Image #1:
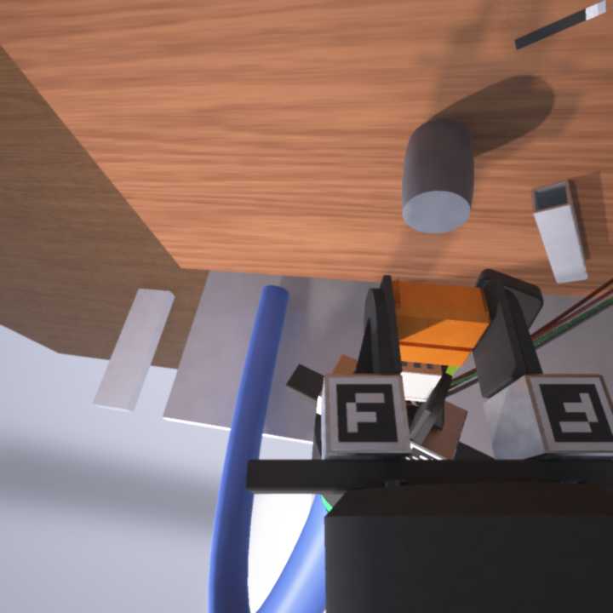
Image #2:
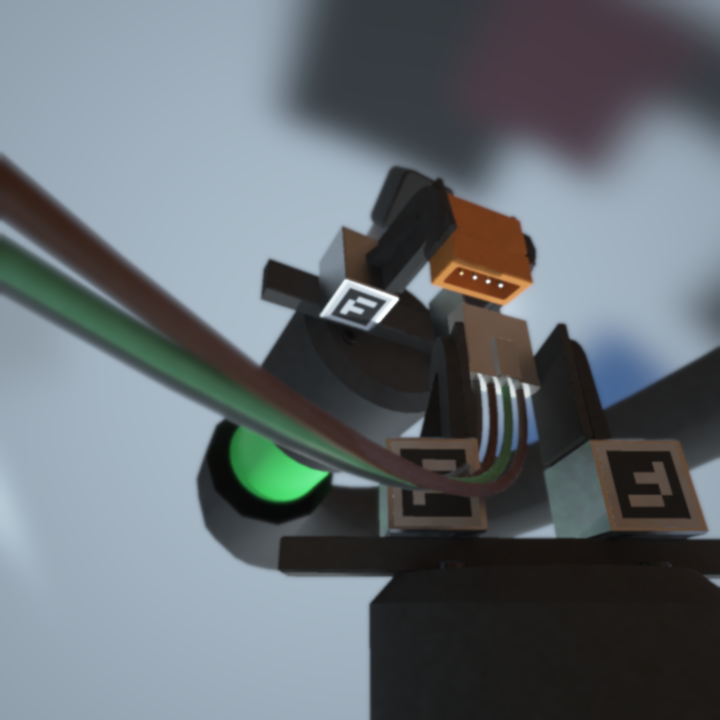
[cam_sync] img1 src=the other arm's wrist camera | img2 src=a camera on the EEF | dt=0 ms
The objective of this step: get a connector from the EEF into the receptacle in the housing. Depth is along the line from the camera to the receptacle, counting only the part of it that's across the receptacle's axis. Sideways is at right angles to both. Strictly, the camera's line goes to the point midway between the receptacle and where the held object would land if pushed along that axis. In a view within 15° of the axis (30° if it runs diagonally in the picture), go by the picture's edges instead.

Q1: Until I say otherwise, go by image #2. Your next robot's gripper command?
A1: It's lined up and straight, so slide it straight in.
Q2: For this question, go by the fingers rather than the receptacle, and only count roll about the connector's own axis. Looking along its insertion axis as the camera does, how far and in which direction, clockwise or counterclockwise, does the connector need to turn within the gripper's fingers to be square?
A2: It needs to turn 22° counterclockwise in the fingers.
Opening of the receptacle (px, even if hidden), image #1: [418, 346]
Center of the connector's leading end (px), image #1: [410, 363]
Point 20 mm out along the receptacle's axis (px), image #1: [404, 377]
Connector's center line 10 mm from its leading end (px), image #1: [404, 378]
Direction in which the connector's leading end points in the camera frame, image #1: [0.02, -0.61, -0.79]
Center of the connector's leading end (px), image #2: [487, 318]
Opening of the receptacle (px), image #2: [482, 284]
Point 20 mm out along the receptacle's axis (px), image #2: [492, 350]
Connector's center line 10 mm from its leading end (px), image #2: [492, 352]
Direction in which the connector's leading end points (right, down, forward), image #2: [0.00, -0.88, 0.47]
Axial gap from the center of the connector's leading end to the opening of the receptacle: 10.6 mm
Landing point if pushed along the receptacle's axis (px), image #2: [482, 283]
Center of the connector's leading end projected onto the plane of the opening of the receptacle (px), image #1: [418, 346]
